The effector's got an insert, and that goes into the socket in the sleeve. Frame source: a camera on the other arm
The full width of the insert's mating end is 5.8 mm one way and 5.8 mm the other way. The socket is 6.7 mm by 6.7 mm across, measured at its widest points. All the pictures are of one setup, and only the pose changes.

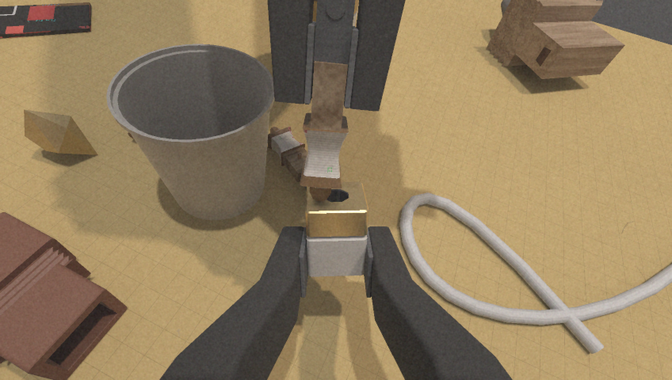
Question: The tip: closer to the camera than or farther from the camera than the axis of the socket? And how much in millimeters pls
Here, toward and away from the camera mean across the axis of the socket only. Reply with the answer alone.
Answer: closer, 1.8 mm
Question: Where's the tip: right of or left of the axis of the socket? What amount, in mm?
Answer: left, 4.5 mm
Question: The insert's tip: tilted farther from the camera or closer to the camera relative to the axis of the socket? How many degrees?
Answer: 0°
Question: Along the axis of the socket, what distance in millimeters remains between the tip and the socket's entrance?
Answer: 0.3 mm

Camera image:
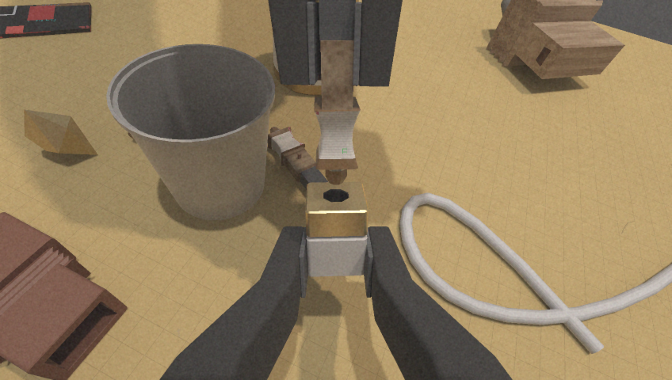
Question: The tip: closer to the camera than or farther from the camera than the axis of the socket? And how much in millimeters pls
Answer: closer, 0.1 mm
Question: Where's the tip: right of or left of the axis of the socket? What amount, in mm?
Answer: 0.0 mm
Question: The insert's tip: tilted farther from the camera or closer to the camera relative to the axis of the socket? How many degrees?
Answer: 0°
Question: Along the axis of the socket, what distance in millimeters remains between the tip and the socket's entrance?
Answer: 4.5 mm

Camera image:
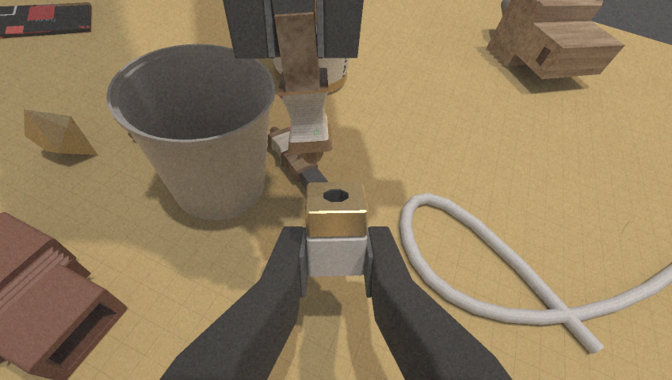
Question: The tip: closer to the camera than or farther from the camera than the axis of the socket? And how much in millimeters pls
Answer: closer, 0.3 mm
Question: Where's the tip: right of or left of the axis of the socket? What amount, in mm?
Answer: left, 6.1 mm
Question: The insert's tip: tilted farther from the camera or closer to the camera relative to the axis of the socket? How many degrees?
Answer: farther, 12°
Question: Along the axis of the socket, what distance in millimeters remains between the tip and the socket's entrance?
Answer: 11.2 mm

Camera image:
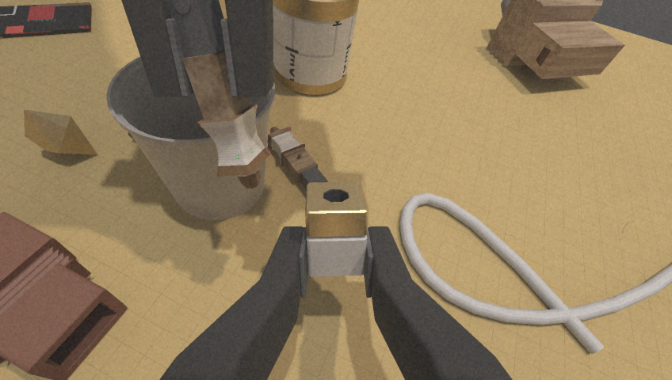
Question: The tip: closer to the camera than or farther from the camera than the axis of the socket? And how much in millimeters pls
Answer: farther, 6.2 mm
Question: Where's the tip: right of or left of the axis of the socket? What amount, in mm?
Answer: left, 23.4 mm
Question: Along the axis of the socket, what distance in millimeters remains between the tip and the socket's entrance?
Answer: 1.6 mm

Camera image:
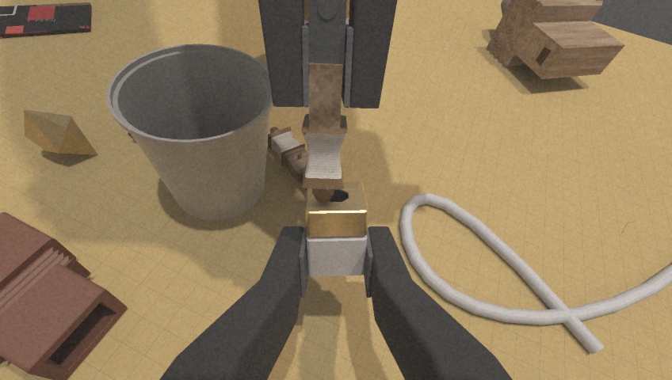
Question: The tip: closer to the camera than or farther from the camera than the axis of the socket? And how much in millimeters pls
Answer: closer, 2.0 mm
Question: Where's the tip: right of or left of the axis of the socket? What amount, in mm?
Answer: left, 3.6 mm
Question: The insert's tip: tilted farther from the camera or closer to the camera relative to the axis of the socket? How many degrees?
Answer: farther, 1°
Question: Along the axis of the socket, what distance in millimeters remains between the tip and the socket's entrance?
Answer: 0.2 mm
